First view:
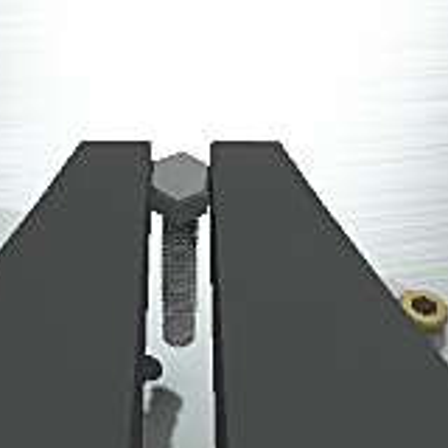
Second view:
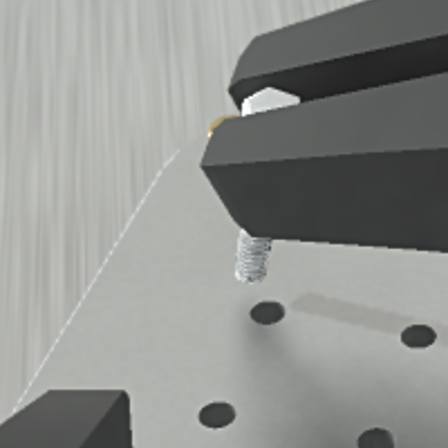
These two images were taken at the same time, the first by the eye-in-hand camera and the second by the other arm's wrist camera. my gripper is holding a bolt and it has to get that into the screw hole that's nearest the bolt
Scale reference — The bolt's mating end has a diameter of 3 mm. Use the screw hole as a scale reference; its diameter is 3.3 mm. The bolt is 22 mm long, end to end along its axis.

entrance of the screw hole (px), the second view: (267, 312)
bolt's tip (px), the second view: (250, 272)
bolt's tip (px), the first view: (179, 334)
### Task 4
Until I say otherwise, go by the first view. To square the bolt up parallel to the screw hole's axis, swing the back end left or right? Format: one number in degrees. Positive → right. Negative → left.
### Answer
+7
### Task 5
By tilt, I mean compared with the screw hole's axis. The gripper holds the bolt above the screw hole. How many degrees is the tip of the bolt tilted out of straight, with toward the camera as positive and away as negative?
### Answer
-14°
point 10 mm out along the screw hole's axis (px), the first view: (161, 282)
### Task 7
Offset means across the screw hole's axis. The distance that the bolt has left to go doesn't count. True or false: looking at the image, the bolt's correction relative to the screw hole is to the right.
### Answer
False
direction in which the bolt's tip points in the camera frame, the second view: [-0.20, 0.59, 0.78]
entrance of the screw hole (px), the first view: (144, 368)
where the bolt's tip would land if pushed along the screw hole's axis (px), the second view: (252, 291)
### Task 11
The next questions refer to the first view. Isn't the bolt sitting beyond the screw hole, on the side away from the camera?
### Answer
Yes
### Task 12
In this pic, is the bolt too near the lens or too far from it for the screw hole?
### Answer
Too far
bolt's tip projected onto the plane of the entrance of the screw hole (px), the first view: (174, 353)
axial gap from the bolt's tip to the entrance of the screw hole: 2.3 mm
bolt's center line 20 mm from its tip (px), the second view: (272, 127)
